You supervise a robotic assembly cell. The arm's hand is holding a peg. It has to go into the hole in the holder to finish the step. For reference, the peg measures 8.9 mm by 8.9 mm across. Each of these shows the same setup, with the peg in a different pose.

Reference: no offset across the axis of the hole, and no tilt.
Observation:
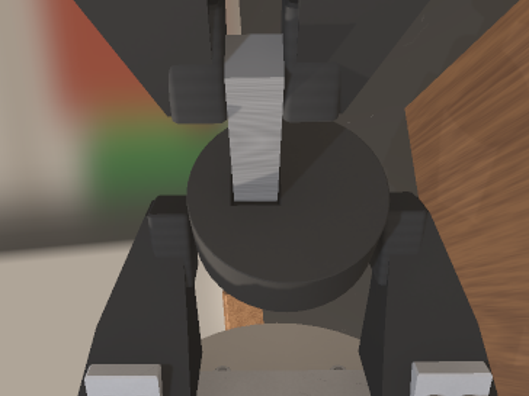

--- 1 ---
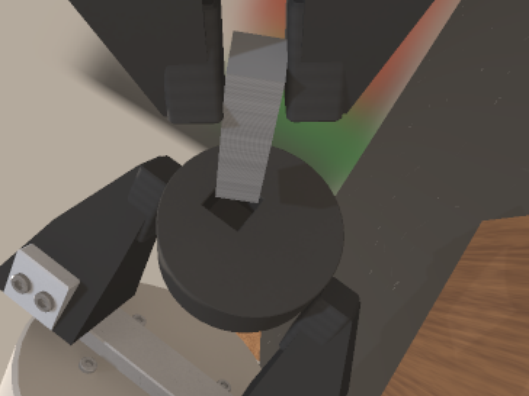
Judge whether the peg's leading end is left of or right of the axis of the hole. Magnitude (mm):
Right, 0.1 mm

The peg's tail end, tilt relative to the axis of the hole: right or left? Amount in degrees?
Left, 4°

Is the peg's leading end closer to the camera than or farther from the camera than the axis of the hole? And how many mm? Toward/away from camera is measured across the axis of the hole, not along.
Farther, 0.3 mm

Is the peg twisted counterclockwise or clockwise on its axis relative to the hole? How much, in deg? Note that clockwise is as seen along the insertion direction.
Counterclockwise, 29°
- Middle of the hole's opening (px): (233, 201)
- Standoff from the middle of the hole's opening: 9.0 mm

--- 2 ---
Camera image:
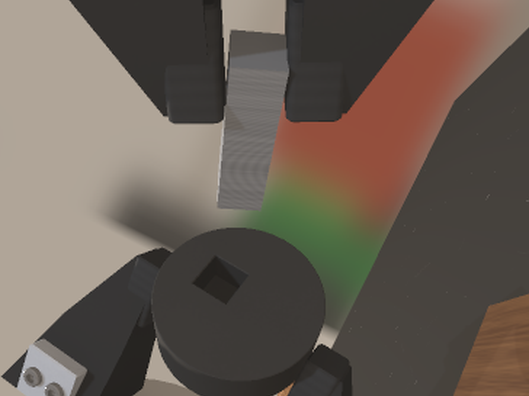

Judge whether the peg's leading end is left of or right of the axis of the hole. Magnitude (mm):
Right, 2.8 mm

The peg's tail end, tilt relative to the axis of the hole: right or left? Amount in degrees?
Right, 2°

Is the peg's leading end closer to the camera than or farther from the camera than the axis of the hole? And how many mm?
Farther, 3.8 mm

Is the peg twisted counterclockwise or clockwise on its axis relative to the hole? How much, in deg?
Counterclockwise, 33°
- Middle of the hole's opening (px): (220, 278)
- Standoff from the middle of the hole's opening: 28.7 mm

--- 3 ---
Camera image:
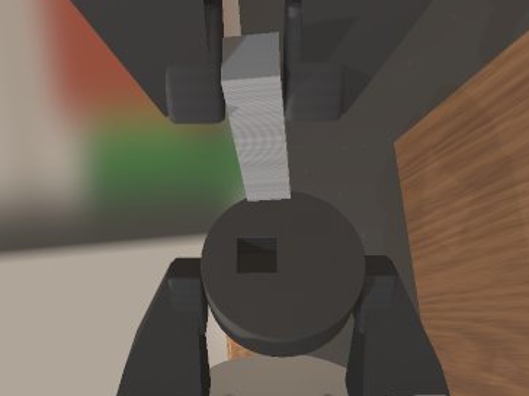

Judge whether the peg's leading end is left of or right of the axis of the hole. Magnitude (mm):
Right, 2.5 mm

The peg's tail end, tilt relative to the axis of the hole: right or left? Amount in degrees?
Left, 5°

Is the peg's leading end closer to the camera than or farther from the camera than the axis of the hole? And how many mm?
Farther, 2.2 mm

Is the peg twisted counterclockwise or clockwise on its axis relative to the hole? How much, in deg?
0°
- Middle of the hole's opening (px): (256, 254)
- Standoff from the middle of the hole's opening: 30.2 mm

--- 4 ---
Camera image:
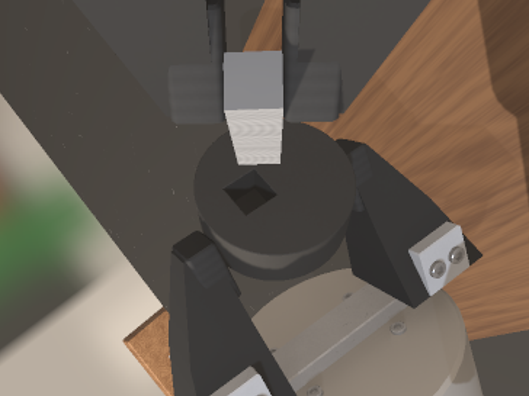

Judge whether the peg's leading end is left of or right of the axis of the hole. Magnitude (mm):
Right, 2.4 mm

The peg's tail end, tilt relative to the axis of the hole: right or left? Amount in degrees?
Left, 1°

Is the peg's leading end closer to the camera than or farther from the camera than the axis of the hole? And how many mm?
Closer, 4.0 mm
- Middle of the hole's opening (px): (250, 191)
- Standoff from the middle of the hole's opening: 24.9 mm

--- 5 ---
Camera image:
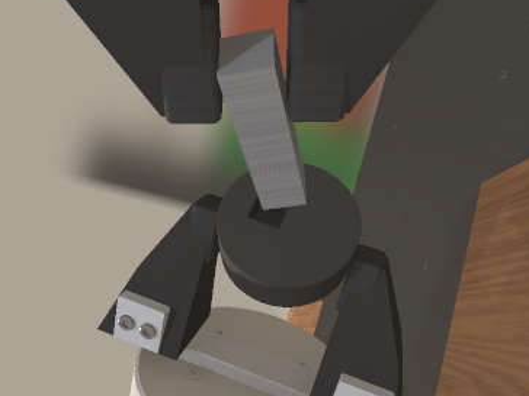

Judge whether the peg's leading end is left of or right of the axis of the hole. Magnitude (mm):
Right, 3.3 mm

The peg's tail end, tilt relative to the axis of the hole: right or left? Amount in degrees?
Left, 12°

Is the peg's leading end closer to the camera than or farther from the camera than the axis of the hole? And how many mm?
Closer, 21.3 mm

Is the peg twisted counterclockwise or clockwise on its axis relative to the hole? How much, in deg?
Counterclockwise, 22°
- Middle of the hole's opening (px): (269, 208)
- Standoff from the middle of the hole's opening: 43.4 mm

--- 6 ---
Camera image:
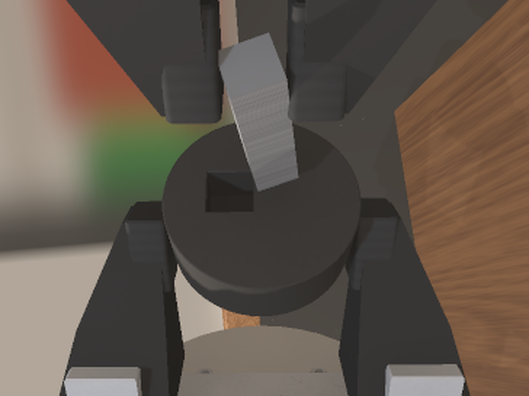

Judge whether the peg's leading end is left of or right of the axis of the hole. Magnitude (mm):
Right, 9.0 mm

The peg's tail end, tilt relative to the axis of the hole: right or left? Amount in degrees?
Left, 7°

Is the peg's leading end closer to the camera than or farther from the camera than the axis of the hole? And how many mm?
Farther, 3.6 mm

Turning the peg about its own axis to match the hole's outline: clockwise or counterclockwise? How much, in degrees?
Clockwise, 16°
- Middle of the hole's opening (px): (230, 190)
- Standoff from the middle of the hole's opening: 3.3 mm

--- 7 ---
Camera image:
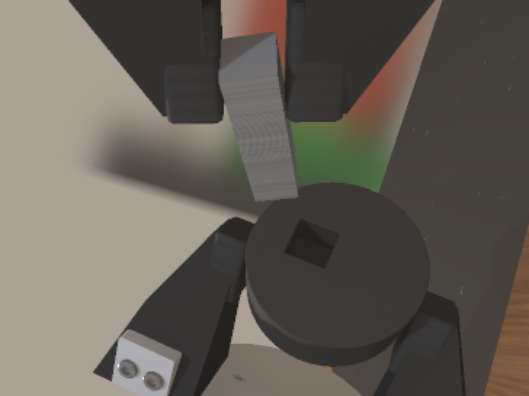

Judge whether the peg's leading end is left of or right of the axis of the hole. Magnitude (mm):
Left, 9.5 mm

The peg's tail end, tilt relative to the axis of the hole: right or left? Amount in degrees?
Left, 9°

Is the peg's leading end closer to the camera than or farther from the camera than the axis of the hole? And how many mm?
Farther, 3.9 mm

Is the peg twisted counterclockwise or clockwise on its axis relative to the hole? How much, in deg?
Counterclockwise, 25°
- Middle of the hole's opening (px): (312, 242)
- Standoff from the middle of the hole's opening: 17.8 mm
